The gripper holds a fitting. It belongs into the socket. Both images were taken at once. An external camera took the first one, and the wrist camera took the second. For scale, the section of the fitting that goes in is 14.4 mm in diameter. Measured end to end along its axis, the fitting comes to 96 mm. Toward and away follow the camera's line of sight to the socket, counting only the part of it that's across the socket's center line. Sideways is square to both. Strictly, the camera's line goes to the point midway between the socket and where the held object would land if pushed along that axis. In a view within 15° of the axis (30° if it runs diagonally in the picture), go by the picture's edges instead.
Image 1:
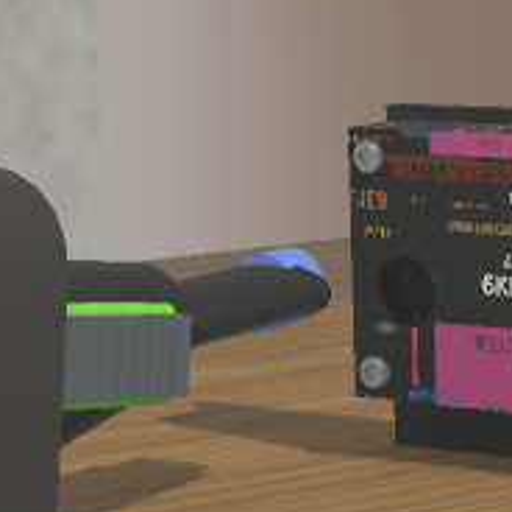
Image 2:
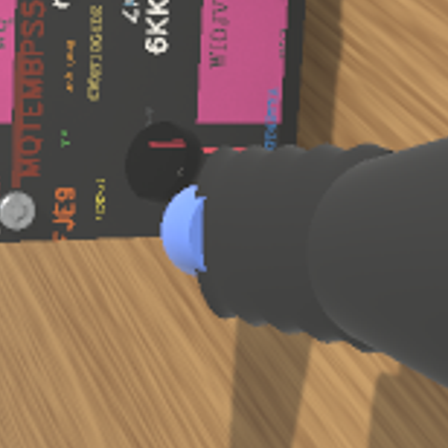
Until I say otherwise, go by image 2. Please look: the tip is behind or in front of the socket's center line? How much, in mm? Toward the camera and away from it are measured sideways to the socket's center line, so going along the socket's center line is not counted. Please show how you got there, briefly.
Image 2: tip at (203, 230), socket at (165, 163)
Image 1: tip at (293, 285), socket at (404, 292)
Let g be the gap along the axis, d the offset away from image 2's camera, and s the offset downward in image 2
s ≈ 7.5 mm
In image 2 it looks 9.1 mm out along the axis: 0.42 g + 0.91 d - 0.03 s = 9.1
In image 1 it looks 20.2 mm out along the axis: 0.61 g + 0.46 d + 0.64 s = 20.2
Solving: g = 26.9 mm, d = -2.2 mm
Answer: in front, 2.2 mm
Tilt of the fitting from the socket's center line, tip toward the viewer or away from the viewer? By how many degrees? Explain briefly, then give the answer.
Tip at (203, 230)
50 mm back along its center line: (373, 248)
If it were straight, that would be at (373, 309)
The difference has a component of 21.4 px toward the viewer
At about 6.85 px/mm, that's 21.4 / 6.85 = 3.1 mm
Its rear end leans asin(3.1 / 50) = 4° that way, so its tip points away from the viewer
Answer: away, 4°
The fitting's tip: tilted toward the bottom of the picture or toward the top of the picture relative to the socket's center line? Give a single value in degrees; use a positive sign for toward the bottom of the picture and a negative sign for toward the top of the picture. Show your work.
Tip at (203, 230)
50 mm back along its center line: (373, 248)
If it were straight, that would be at (373, 309)
The difference has a component of 56.1 px toward the top of the picture
At about 8.21 px/mm, that's 56.1 / 8.21 = 6.8 mm
Its rear end leans asin(6.8 / 50) = 8° that way, so its tip points toward the bottom of the picture
Answer: 8
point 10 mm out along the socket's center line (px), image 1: (373, 299)
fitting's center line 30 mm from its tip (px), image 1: (209, 307)
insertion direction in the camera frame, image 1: [0.54, -0.08, 0.84]
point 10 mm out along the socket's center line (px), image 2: (189, 172)
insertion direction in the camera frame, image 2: [-0.43, -0.17, 0.89]
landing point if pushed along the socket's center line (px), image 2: (138, 200)
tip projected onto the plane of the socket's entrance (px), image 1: (377, 267)
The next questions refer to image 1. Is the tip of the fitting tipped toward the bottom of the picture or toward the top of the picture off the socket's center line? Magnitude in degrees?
up, 2°
